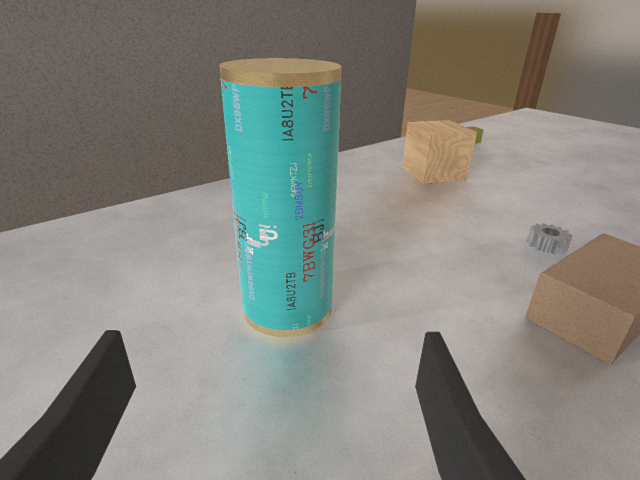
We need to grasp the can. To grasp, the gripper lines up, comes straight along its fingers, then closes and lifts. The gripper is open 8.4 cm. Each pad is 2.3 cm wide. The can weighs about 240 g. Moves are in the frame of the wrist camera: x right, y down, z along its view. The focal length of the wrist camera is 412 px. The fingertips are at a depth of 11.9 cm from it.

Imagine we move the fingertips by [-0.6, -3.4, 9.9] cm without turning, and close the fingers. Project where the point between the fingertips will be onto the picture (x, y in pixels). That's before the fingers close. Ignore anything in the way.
[284, 241]

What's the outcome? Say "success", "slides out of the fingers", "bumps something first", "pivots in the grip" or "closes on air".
success

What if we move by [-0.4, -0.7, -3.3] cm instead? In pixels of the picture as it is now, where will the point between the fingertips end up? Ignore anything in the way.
[239, 372]

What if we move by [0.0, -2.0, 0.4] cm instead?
[276, 290]

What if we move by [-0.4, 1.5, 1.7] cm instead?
[269, 390]

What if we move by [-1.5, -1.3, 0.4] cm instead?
[226, 312]

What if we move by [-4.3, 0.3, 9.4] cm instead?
[211, 313]

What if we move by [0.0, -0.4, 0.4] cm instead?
[277, 344]

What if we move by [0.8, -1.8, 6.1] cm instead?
[308, 279]

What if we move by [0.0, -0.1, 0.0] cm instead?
[275, 358]
